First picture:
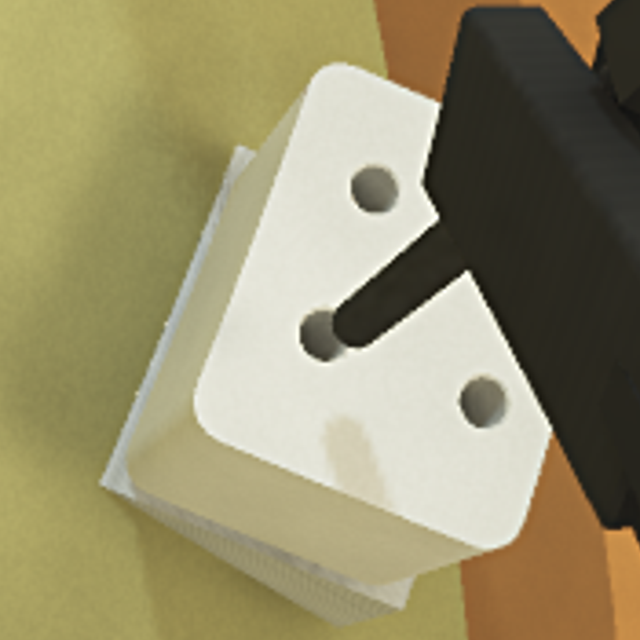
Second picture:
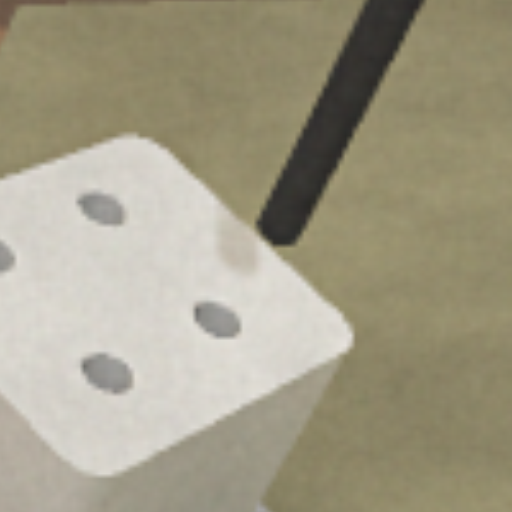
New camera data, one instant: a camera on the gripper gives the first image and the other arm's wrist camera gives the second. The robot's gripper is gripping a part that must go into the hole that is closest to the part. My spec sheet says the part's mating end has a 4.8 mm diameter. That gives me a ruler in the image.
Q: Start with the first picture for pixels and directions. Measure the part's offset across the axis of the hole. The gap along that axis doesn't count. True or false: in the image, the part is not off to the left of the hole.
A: False
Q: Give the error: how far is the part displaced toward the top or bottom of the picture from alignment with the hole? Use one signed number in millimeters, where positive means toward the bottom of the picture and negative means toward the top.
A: +2.1 mm
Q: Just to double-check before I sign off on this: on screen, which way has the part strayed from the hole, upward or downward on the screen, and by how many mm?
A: Downward, 2.1 mm
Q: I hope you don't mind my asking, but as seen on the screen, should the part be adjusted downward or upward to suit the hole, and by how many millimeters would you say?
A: Upward, 2.1 mm
